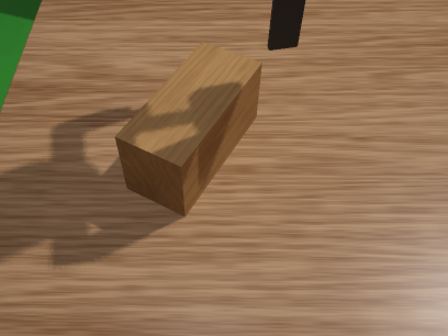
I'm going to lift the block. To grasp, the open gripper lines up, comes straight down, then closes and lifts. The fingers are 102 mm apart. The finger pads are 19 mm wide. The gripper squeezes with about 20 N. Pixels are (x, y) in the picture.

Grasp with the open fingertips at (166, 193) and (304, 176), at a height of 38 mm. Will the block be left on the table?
Yes.
